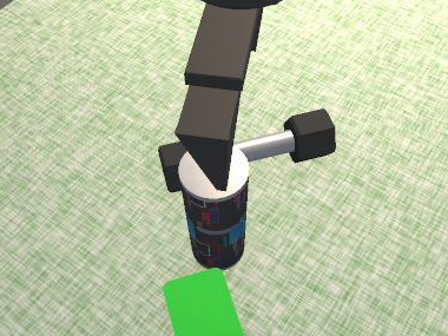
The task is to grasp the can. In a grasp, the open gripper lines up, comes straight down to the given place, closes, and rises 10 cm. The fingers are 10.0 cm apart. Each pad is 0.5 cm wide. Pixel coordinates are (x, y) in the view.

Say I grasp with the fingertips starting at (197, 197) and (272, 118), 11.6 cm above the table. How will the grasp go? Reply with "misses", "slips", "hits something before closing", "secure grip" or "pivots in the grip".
hits something before closing
